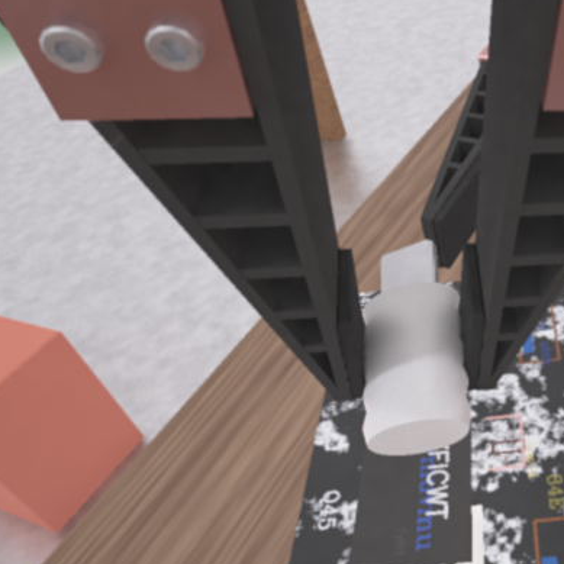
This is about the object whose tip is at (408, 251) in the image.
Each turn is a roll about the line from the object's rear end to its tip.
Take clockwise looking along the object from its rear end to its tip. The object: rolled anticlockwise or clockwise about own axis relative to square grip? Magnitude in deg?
27 degrees anticlockwise
